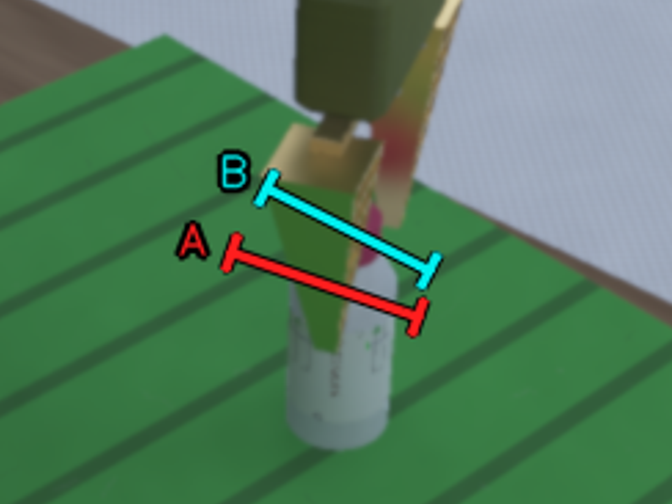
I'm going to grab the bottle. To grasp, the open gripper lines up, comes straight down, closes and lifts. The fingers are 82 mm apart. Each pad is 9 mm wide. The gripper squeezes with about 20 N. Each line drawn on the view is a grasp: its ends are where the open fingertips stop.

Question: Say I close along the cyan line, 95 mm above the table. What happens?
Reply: It's held firmly, and lifts cleanly.
